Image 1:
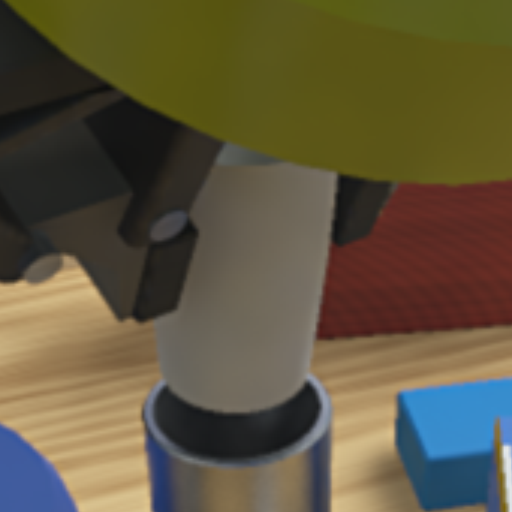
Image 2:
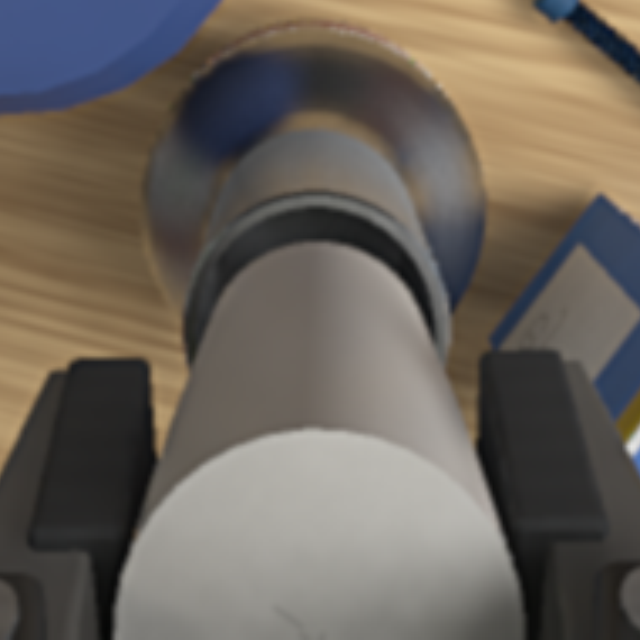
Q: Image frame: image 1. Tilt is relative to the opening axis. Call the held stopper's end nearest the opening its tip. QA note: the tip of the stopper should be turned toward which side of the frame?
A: Right

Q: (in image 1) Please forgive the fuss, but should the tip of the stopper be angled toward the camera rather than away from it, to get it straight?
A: Yes
